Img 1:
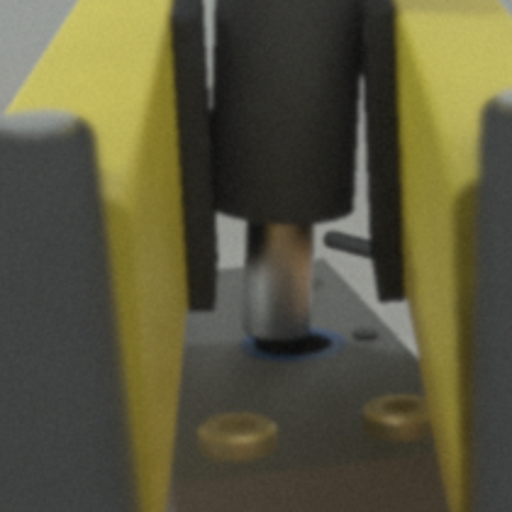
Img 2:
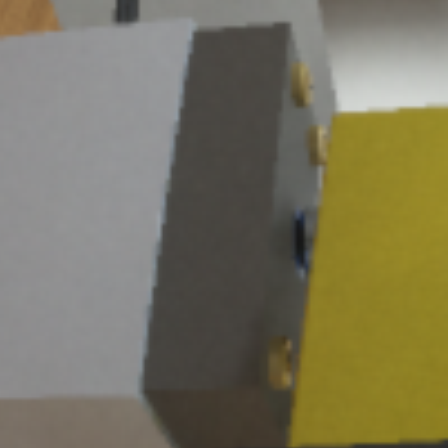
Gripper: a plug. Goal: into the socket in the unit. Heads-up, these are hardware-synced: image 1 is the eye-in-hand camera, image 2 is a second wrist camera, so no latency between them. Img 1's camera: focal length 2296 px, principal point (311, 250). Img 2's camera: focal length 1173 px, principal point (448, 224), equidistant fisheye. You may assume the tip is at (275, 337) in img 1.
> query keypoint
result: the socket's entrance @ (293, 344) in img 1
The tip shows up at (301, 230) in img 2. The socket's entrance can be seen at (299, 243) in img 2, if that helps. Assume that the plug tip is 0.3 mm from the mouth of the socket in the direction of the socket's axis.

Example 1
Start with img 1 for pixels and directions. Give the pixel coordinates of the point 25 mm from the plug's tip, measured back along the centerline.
(288, 29)
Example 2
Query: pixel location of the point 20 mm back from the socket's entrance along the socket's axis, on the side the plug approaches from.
(285, 98)
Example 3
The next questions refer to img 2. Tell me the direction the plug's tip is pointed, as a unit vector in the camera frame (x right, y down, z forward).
[-1.00, 0.00, 0.01]
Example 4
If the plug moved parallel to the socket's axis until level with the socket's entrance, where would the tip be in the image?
(298, 230)
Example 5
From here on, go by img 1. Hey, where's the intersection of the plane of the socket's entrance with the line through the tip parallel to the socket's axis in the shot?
(275, 341)
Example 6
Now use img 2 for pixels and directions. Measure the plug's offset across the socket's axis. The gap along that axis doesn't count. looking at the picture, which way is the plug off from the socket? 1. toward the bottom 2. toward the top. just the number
2
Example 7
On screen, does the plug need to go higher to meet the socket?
No
